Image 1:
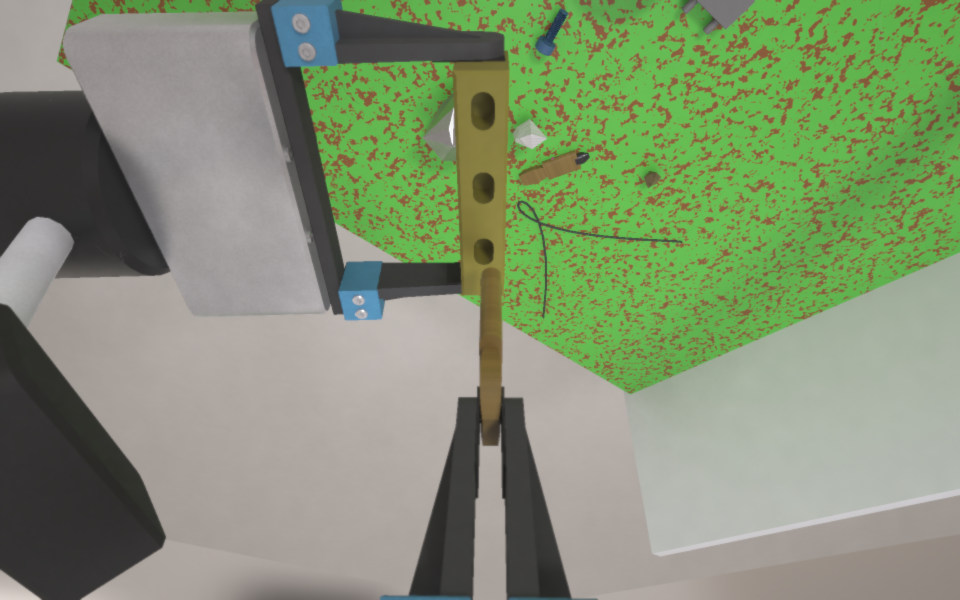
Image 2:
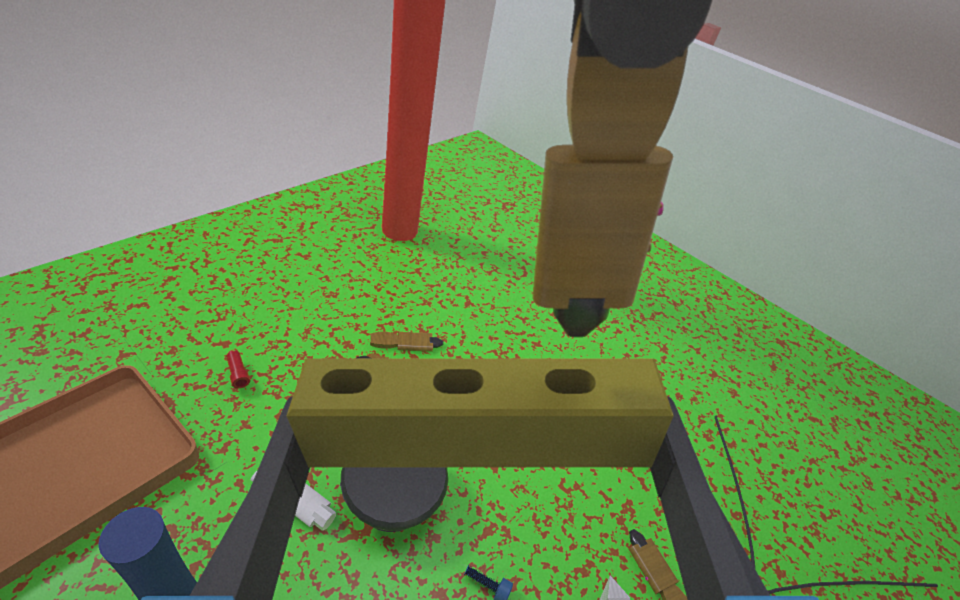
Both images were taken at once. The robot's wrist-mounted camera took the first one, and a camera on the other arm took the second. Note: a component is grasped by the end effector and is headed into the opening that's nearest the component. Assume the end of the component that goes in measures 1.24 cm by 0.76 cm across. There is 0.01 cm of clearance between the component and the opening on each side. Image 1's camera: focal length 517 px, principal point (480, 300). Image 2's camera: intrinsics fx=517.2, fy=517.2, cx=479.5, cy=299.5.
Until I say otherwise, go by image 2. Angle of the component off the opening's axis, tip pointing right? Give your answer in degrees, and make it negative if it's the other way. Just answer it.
0.0
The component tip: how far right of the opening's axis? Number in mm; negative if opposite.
-0.6
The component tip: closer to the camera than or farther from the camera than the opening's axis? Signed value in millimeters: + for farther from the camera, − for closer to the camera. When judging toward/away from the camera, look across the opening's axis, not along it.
+2.9
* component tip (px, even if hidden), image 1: (491, 274)
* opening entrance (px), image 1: (483, 251)
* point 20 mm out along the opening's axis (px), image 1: (483, 283)
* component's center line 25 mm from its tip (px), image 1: (491, 318)
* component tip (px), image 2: (576, 332)
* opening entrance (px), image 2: (570, 381)
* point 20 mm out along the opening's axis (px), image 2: (580, 323)
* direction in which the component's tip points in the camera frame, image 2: [0.00, 0.74, 0.68]
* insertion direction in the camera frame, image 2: [0.00, 0.74, 0.68]
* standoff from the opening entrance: 14.3 mm
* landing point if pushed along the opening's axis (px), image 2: (569, 371)
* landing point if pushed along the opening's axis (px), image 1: (491, 252)
